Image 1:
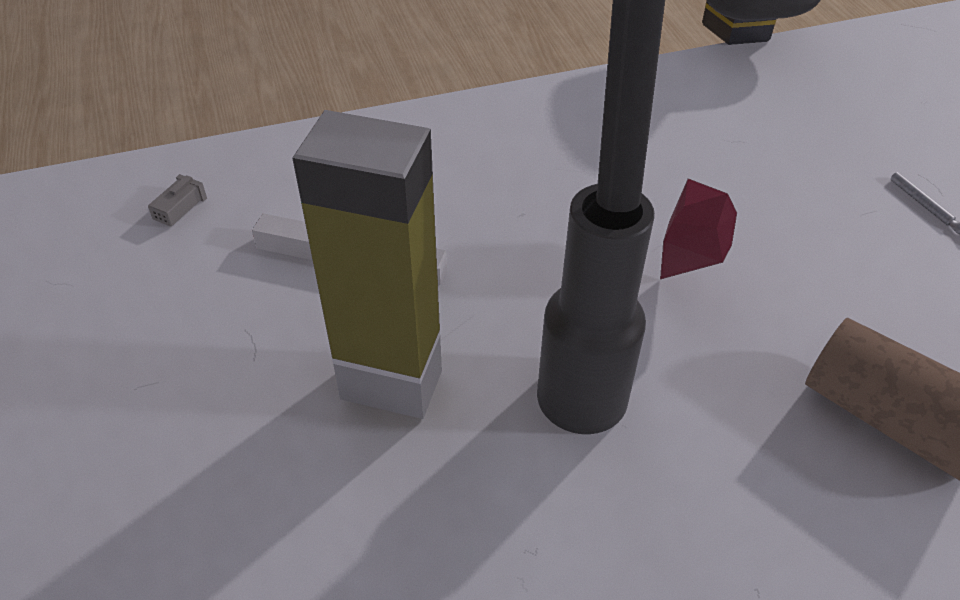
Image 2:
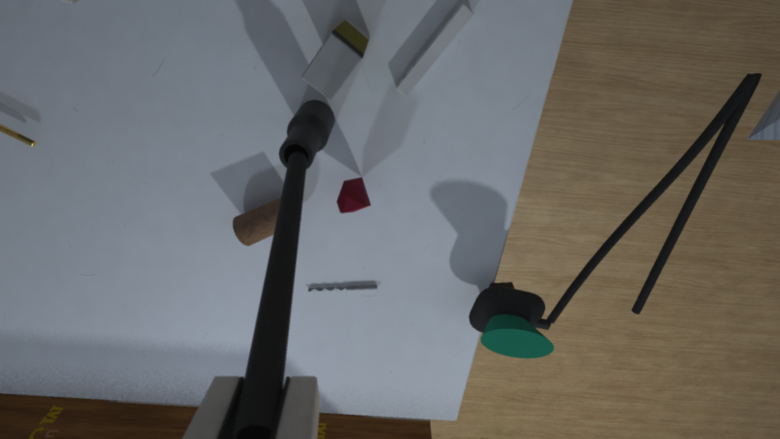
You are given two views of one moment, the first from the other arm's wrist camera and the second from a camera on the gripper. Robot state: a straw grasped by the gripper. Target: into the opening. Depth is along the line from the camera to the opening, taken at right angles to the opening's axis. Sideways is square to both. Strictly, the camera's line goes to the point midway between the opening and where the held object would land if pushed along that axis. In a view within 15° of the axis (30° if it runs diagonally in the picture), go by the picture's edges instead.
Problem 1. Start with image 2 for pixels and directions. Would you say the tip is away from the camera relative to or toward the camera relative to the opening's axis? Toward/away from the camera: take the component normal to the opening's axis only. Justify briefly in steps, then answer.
Image 2: tip at x=298, y=160, opening at x=296, y=156
Image 1: tip at x=618, y=199, opening at x=612, y=208
Let g be the gap along the axis, d the offset away from image 2's camera, and s the offset to the right in image 2
s ≈ 1.9 mm
In image 2 it looks 1.5 mm out along the axis: 0.41 g + 0.91 d - 0.01 s = 1.5
In image 1 it looks 2.2 mm out along the axis: 0.75 g + 0.05 d + 0.66 s = 2.2
Solving: g = 1.2 mm, d = 1.1 mm
=> Away
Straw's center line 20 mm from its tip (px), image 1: x=626, y=118
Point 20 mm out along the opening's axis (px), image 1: x=624, y=134
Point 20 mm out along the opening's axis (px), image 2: x=288, y=170
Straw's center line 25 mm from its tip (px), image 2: x=294, y=180
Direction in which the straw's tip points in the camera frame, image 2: [-0.13, -0.52, 0.85]
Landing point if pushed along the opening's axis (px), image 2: x=298, y=159
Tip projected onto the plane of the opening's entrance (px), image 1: x=617, y=203
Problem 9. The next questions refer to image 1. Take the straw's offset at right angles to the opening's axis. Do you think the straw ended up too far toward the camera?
No
